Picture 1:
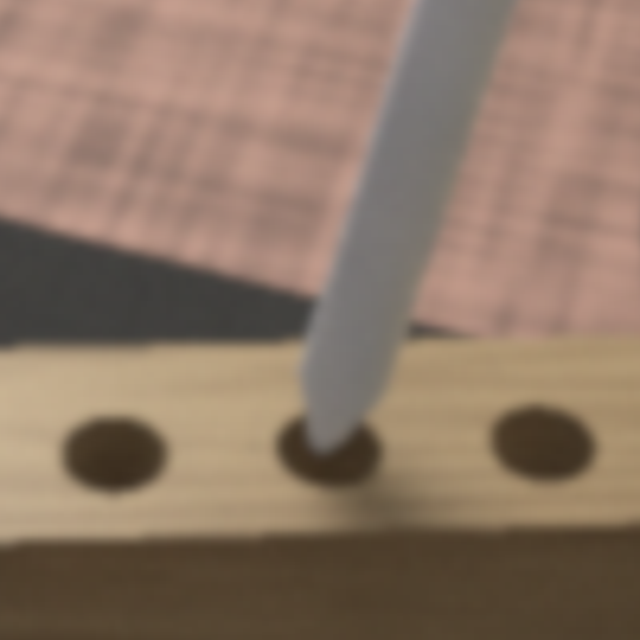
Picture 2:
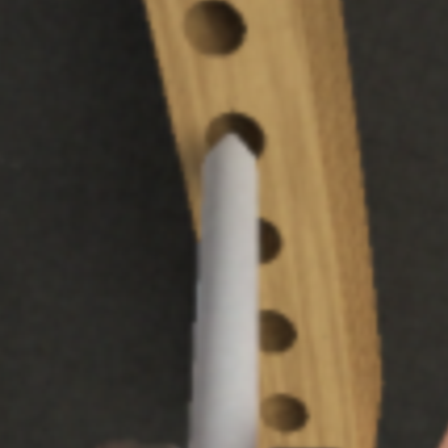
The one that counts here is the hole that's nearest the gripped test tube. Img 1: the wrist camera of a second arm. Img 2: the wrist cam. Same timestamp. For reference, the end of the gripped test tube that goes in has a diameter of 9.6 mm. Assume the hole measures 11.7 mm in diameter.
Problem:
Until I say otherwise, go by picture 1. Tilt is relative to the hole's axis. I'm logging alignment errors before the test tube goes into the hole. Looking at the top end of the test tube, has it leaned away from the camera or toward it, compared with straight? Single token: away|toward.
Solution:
away

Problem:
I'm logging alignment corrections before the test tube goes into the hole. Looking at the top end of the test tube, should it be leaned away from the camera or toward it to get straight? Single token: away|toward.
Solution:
toward

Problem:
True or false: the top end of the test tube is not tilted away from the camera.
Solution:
False

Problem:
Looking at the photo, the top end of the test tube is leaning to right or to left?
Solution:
right

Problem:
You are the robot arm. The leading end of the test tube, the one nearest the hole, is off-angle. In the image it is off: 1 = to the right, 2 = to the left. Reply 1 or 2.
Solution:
2
